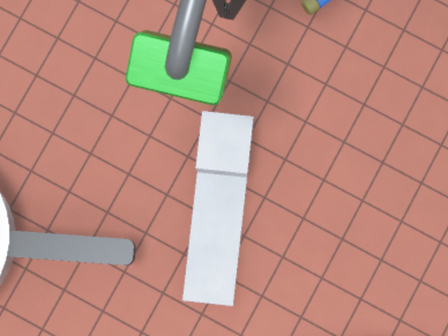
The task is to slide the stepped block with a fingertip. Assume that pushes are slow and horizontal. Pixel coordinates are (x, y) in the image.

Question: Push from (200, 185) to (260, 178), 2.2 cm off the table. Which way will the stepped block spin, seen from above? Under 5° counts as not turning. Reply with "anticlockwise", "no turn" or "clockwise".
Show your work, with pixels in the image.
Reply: In the image, it goes mostly right.
The center of mass is at (221, 183).
The push's line passes through the center of mass.
Pushing right, through the center of mass, slides it with almost no turn.
Answer: no turn
